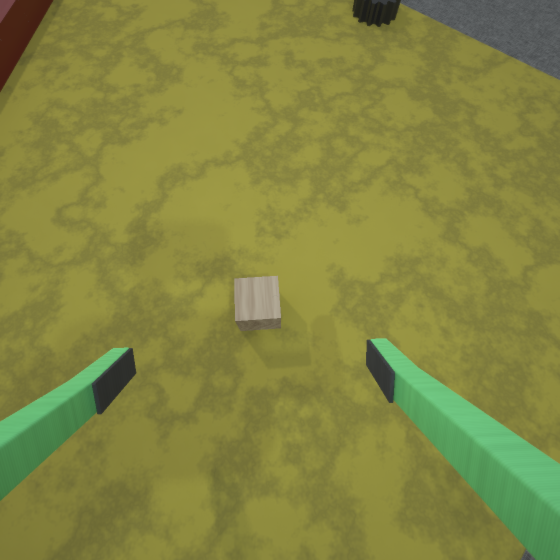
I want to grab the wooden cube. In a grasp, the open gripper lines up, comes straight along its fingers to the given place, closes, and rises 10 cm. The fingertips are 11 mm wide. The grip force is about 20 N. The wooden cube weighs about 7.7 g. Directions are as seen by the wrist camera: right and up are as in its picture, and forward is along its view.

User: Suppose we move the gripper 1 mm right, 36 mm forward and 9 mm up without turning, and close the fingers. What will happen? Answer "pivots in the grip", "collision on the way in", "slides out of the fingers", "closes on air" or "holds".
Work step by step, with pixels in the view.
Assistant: Open fingertips: (170, 323) and (347, 317)
Their height above the table: 18 mm
Way in: clear.
The fingers overlap it by 5 mm from their tips.
Width at the pads: 23 mm
Once gripped, the pads press on it head-on.
Weight: about 7.7 g
Center of mass: (258, 304)
The pads can hold that.
Answer: holds

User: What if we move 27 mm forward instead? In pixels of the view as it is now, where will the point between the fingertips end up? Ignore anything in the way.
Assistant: (256, 342)

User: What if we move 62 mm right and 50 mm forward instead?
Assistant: (368, 333)

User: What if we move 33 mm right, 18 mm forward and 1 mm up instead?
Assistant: (325, 344)

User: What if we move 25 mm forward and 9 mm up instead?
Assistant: (256, 323)
